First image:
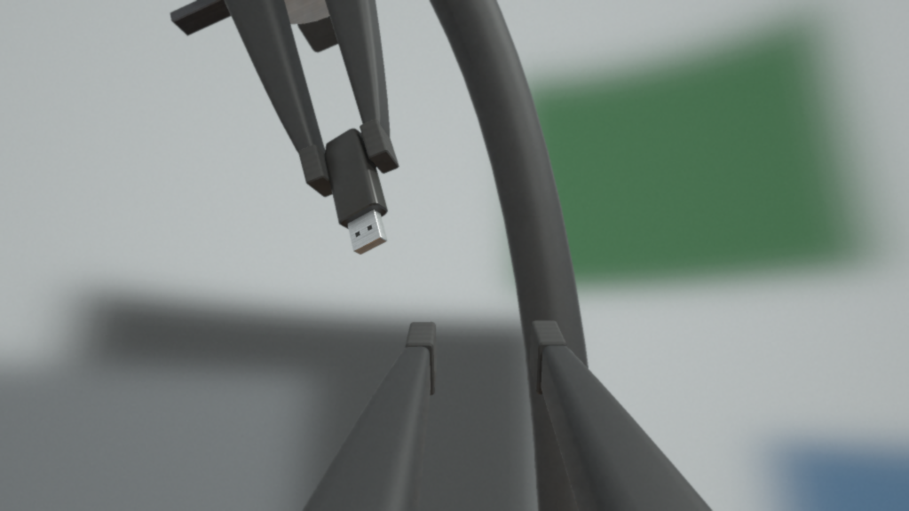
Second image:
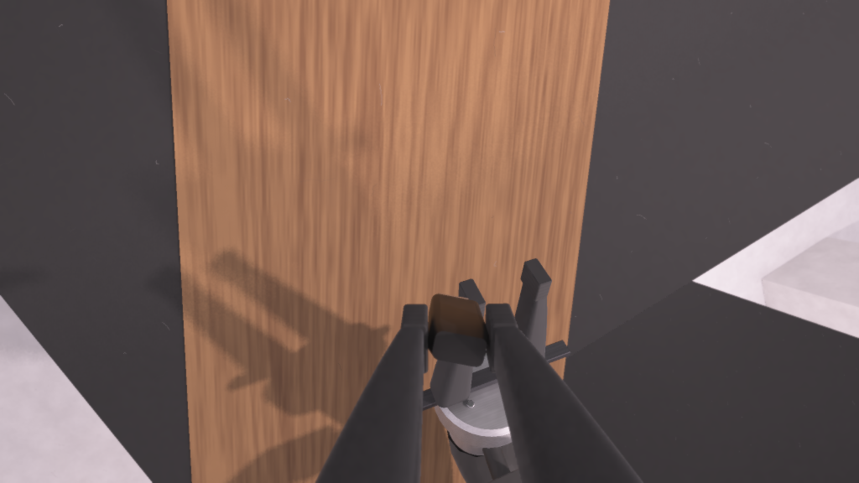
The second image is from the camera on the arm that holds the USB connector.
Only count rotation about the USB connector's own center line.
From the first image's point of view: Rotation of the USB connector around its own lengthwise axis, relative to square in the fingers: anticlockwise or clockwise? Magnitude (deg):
12° anticlockwise

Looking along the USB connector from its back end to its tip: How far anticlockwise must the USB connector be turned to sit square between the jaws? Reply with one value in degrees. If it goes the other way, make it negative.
12

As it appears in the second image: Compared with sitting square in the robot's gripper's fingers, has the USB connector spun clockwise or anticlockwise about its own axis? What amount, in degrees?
12° clockwise

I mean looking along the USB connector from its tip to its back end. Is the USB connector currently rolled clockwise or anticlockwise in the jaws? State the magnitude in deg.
12° anticlockwise
